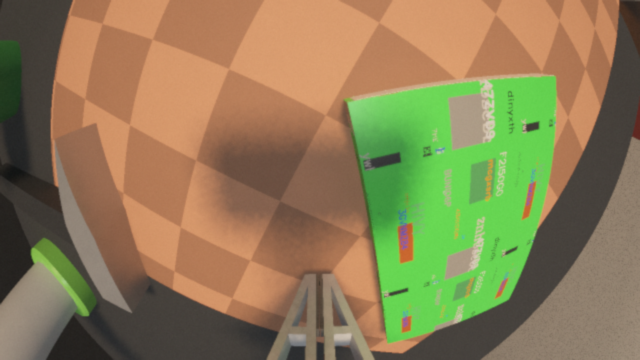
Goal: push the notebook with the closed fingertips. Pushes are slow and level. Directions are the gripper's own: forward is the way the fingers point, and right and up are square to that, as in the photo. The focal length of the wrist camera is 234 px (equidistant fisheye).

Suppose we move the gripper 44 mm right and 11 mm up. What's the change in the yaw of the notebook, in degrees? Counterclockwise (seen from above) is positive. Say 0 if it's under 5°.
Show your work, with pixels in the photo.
The push goes from (319, 278) to (420, 255).
In the photo, it goes mostly right.
The center of mass is at (468, 240).
The push's line passes through the center of mass.
Pushing right, through the center of mass, slides it with almost no turn.
Answer: 0

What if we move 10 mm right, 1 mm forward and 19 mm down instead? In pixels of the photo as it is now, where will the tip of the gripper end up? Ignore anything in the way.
(340, 301)

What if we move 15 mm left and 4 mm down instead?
(286, 284)
